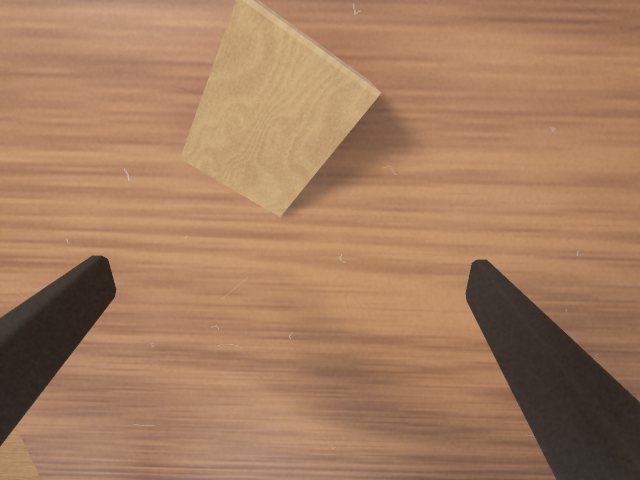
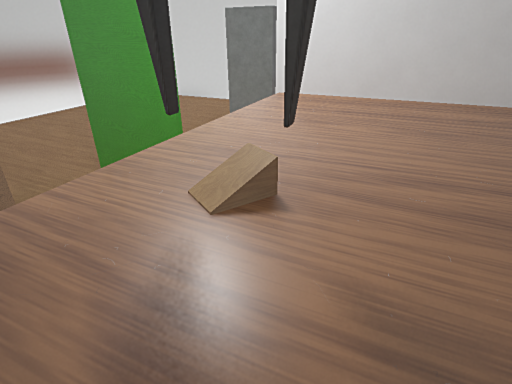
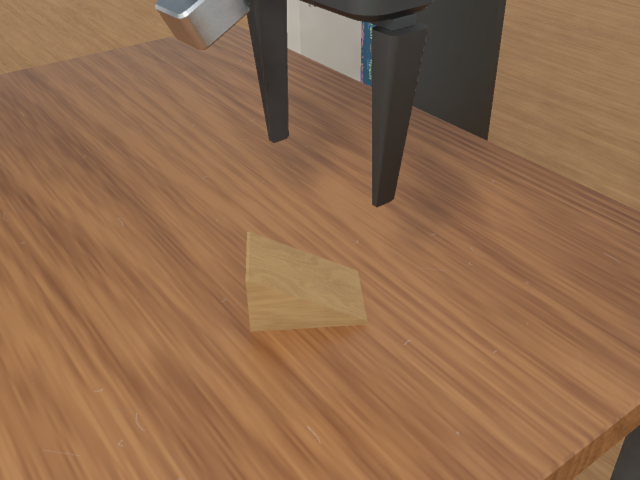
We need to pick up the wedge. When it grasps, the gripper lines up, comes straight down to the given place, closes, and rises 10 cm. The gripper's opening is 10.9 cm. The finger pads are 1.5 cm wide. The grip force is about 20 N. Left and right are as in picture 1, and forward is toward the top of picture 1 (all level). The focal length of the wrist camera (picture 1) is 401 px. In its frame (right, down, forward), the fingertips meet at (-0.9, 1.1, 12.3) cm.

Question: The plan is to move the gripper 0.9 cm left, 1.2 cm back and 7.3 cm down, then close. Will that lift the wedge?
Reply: No
